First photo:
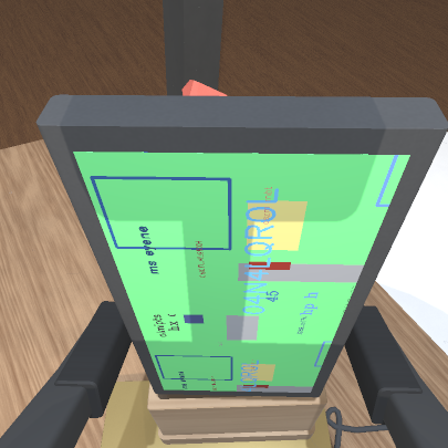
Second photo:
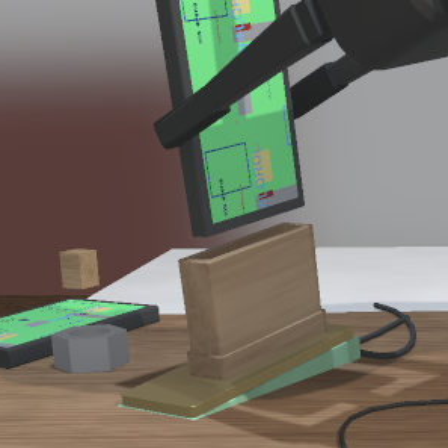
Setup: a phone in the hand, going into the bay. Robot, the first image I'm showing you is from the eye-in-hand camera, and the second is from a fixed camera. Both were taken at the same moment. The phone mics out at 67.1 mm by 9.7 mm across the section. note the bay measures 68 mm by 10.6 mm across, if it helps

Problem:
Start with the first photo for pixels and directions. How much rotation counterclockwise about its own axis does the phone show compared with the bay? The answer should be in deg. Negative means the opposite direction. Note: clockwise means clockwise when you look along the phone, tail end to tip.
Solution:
-3
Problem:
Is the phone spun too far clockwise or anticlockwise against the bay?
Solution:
clockwise
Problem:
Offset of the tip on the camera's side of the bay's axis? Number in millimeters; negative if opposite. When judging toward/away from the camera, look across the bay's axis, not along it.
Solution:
+3.4
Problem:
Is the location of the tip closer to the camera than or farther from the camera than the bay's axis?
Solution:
closer
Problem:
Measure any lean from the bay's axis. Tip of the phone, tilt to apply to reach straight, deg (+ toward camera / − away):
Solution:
-2°
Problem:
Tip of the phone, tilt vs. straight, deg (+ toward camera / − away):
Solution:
2°
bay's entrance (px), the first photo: (236, 384)
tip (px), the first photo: (236, 384)
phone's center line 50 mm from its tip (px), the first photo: (237, 321)
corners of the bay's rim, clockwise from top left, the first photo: (159, 375), (312, 370), (316, 394), (157, 399)
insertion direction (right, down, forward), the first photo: [0.01, 0.60, 0.80]
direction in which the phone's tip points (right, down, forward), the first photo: [0.00, 0.62, 0.78]
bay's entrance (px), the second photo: (248, 241)
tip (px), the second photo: (250, 220)
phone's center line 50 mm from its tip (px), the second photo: (235, 109)
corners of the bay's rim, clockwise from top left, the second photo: (189, 258), (284, 224), (301, 225), (207, 260)
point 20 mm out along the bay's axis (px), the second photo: (242, 198)
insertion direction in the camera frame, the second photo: [0.07, 0.93, 0.35]
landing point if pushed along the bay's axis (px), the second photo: (253, 241)
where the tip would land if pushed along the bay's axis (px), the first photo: (236, 392)
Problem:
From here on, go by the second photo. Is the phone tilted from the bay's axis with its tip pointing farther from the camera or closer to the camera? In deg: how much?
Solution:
closer, 1°
